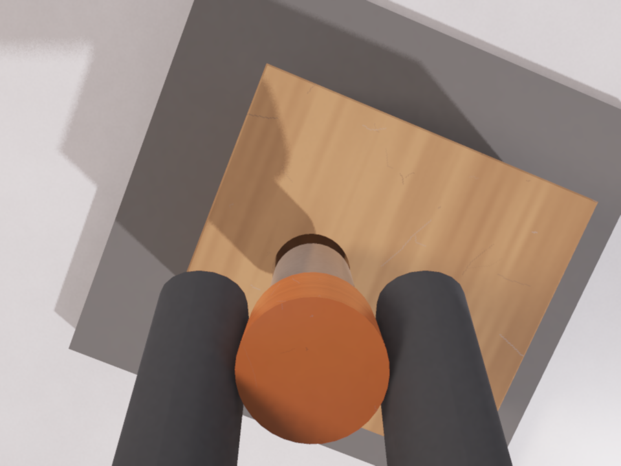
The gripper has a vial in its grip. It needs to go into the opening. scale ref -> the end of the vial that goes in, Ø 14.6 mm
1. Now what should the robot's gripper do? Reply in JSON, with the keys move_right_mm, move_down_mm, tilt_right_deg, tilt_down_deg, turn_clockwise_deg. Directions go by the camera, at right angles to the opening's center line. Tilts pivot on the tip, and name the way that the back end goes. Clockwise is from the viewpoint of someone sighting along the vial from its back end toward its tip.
{"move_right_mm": -0.2, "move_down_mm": 0.1, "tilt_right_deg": 0, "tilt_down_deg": 0, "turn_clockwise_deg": 0}

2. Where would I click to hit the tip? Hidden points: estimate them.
(312, 281)

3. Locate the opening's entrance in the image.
(311, 272)

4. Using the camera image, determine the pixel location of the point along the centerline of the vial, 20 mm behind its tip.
(312, 310)

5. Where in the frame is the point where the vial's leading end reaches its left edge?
(276, 281)

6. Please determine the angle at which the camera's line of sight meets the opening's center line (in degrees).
12 degrees

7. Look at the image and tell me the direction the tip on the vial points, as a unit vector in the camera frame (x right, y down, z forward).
[0.00, -0.15, 0.99]

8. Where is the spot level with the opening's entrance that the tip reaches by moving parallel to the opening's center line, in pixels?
(312, 271)

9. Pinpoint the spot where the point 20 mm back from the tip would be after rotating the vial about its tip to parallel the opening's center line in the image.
(312, 310)
